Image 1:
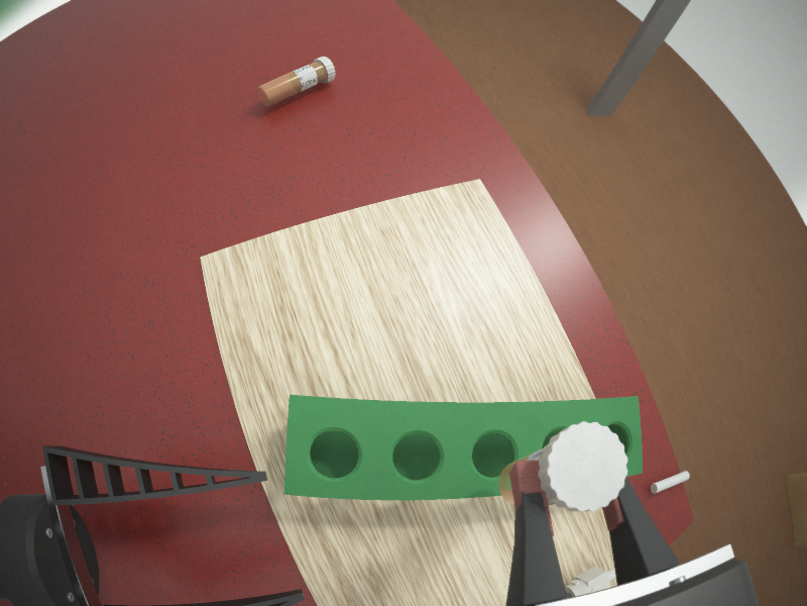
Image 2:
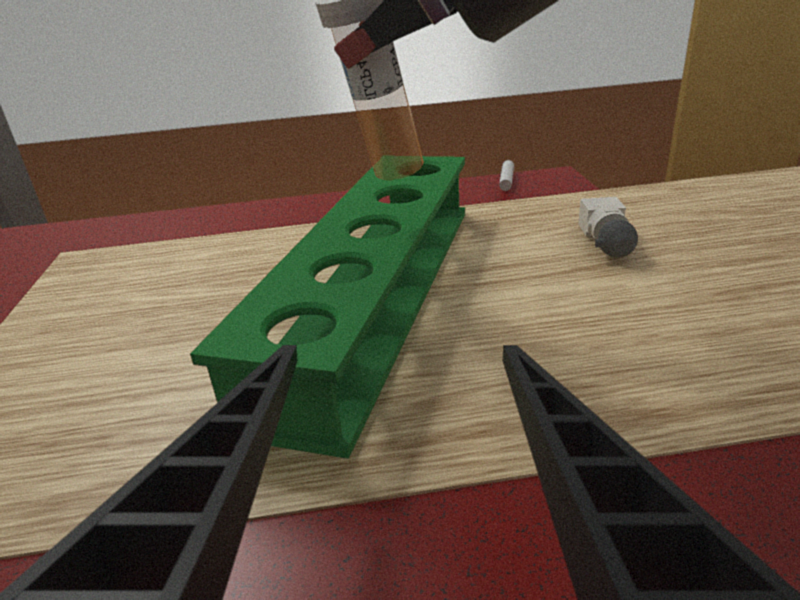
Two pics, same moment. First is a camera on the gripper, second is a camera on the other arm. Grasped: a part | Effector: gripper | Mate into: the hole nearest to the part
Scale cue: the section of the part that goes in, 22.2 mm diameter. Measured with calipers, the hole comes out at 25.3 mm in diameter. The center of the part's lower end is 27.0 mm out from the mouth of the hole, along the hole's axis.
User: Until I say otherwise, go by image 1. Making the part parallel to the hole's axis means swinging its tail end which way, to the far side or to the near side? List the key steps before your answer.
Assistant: If it were straight, the part would be seen about 26° from end-on
It's seen about 17° from end-on
Its tail end leans 26 - 17 = 9° to the near side, so its tip points to the far side
Answer: far side
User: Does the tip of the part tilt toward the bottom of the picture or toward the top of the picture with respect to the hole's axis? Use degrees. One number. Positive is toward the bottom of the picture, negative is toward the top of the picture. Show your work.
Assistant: Tip at (520, 482)
50 mm back along its center line: (560, 473)
If it were straight, that would be at (579, 491)
The difference has a component of 16.8 px toward the top of the picture
At about 2.75 px/mm, that's 16.8 / 2.75 = 6.1 mm
Its tail end leans asin(6.1 / 50) = 7° that way, so its tip points toward the bottom of the picture
Answer: 7
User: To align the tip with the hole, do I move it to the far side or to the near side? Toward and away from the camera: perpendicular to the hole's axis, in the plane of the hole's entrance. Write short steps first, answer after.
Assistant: Image 1: tip at (520, 482), hole at (495, 455)
Image 2: tip at (399, 169), hole at (374, 225)
Let g be the gap along the axis, d the offset away from image 1's camera, and s the offset downward in image 1
s ≈ 13.0 mm
In image 1 it looks 13.3 mm out along the axis: 0.37 g + 0.92 d - 0.08 s = 13.3
In image 2 it looks 23.9 mm out along the axis: 0.92 g + 0.34 d - 0.19 s = 23.9
Solving: g = 26.9 mm, d = 4.8 mm
Answer: near side
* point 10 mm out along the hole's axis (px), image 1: (502, 455)
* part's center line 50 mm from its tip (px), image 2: (368, 55)
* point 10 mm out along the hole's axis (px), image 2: (372, 206)
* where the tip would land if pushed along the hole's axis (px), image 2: (403, 225)
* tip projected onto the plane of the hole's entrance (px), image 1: (499, 479)
